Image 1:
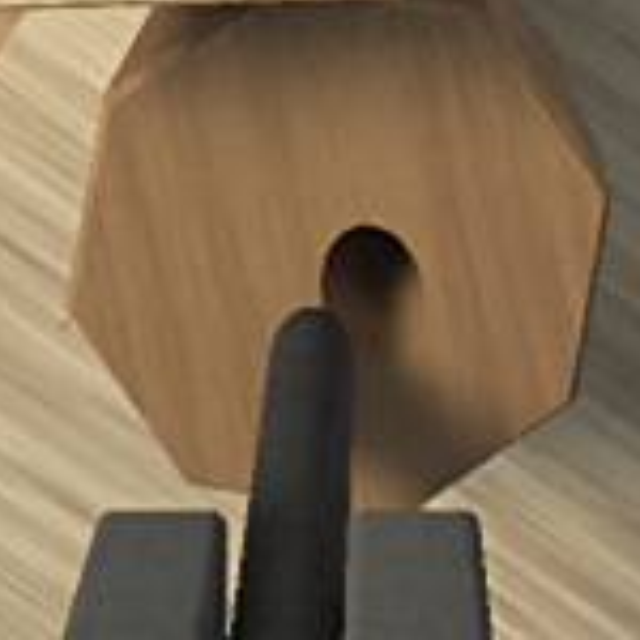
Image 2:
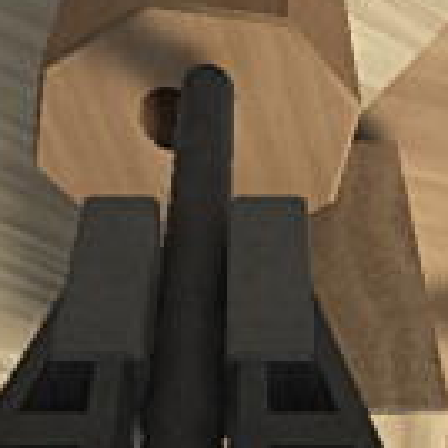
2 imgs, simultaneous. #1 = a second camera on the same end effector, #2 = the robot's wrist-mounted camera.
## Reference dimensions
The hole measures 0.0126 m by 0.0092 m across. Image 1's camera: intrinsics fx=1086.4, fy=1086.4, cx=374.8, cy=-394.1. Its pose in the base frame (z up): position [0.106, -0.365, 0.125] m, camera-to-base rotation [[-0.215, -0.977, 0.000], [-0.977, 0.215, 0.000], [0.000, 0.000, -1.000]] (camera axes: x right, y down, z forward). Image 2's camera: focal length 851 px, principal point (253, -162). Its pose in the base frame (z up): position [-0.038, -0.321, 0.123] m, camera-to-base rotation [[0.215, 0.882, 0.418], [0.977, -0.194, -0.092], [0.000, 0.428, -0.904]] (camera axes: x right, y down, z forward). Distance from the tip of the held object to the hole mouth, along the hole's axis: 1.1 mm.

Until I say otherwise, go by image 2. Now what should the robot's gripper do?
Roll the held object 12.4° counterclockwise, as seen from its tail end. Move the held object 0.5 cm left and 0.6 cm farther from the camera. Then push it straight in.
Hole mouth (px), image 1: (373, 294)
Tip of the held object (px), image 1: (311, 369)
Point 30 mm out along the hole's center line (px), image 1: (372, 607)
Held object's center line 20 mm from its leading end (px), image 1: (294, 572)
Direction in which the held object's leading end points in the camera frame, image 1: [0.00, 0.00, 1.00]
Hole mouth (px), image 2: (171, 120)
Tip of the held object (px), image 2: (207, 94)
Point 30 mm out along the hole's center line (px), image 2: (148, 314)
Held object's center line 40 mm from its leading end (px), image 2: (187, 380)
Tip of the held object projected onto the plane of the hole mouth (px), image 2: (208, 89)
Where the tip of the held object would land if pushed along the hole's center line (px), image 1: (312, 360)
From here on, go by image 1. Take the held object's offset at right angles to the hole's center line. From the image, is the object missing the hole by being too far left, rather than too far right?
Yes
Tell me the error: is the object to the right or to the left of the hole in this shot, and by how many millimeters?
To the left, 5 millimeters
